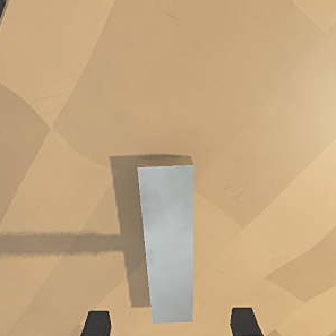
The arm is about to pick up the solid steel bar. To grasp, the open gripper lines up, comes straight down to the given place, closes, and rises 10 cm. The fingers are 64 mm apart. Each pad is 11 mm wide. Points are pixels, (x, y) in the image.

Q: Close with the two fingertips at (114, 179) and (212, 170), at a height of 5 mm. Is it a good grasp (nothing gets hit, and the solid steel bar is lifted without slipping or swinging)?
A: No.
